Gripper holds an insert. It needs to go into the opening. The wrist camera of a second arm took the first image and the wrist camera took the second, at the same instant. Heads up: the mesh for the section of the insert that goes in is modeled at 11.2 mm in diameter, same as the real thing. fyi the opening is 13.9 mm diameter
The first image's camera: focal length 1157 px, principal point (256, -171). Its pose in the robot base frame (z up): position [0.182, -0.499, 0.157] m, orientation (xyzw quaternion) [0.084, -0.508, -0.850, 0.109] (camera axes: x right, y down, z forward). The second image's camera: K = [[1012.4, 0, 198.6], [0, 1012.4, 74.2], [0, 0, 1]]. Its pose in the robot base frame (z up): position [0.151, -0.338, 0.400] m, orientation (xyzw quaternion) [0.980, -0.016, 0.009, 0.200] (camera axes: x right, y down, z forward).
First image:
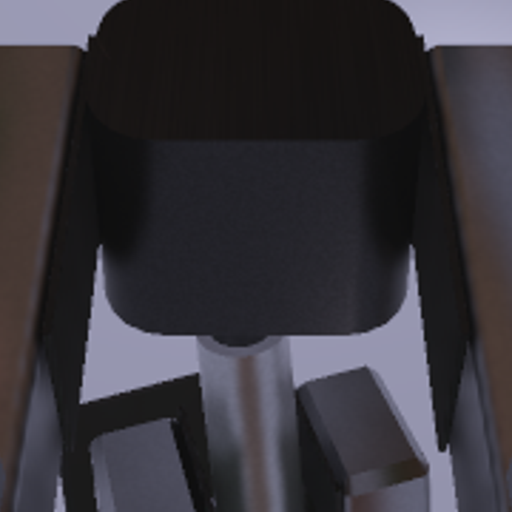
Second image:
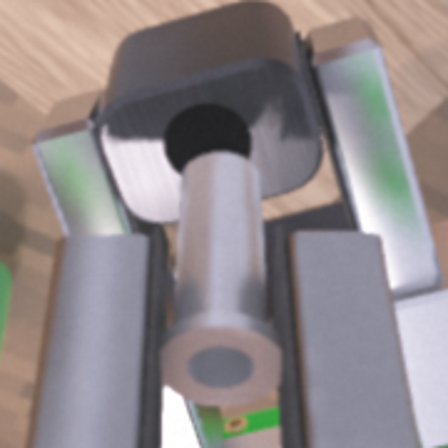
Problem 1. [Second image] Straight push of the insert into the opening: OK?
Not yet. Swing the insert's tail end 14.8 deg towards the camera, pivoting on its leading end. Shift the insert 1.9 mm left. Then guide it straight in.
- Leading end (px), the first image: (241, 324)
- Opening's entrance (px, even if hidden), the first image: (258, 248)
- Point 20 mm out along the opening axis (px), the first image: (258, 362)
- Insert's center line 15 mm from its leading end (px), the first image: (252, 428)
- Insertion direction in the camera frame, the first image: [0.00, -0.88, -0.48]
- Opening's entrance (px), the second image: (207, 144)
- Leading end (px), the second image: (220, 182)
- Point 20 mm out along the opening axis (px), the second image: (207, 211)
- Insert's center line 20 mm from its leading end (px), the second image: (220, 294)
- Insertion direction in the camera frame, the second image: [0.01, -0.39, 0.92]
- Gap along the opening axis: 13.3 mm
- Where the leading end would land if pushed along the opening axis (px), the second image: (219, 140)
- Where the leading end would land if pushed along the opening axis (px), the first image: (240, 247)

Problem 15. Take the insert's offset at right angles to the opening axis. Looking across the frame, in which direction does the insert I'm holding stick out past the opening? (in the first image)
To the left.

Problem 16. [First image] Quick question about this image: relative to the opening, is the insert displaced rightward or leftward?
It's displaced leftward.
